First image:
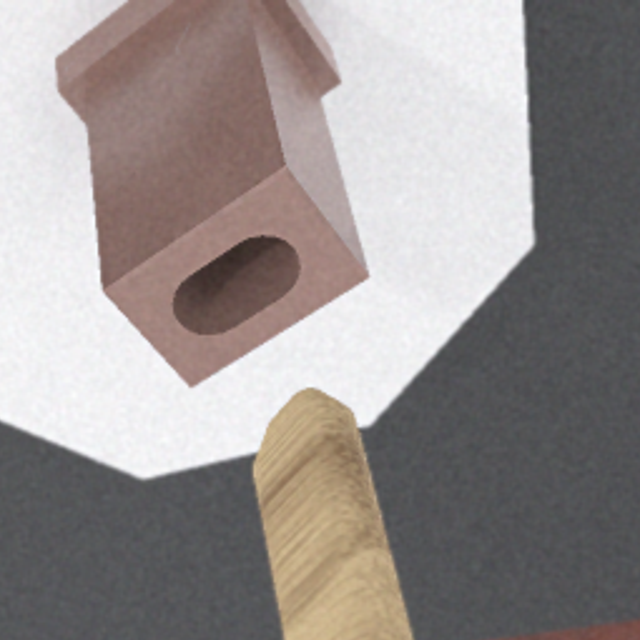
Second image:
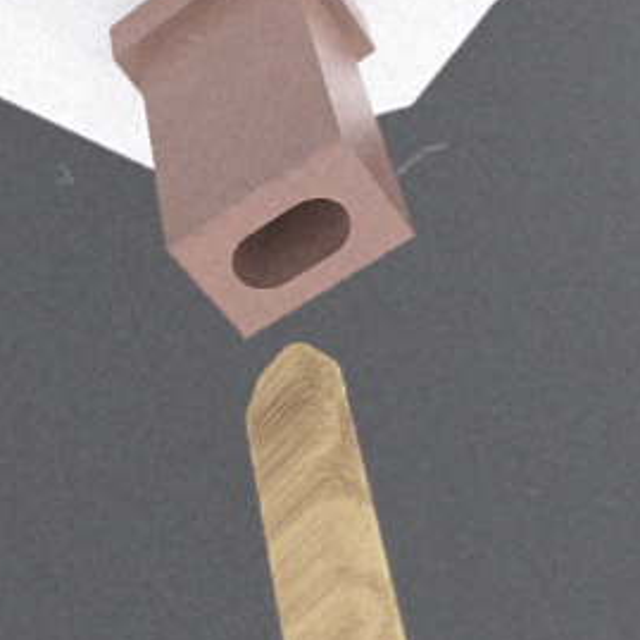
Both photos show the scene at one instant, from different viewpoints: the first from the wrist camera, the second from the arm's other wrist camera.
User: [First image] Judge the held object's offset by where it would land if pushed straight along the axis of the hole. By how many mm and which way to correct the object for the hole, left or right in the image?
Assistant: 3.0 mm left
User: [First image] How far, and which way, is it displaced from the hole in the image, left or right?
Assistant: 3.0 mm right
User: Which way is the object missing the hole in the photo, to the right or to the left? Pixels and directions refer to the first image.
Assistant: It's missing it to the right.
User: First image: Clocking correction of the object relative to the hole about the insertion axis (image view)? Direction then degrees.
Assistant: CW 20.7 deg
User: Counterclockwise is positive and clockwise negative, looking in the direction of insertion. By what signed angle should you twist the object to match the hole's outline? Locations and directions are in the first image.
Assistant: -20.7°
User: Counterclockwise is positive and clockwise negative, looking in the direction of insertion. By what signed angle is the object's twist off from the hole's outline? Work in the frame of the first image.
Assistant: +20.7°
